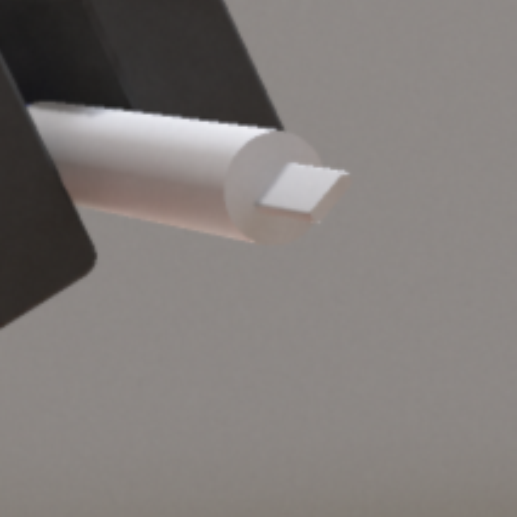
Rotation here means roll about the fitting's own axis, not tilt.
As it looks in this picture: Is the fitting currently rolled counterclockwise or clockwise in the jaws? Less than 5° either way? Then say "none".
counterclockwise
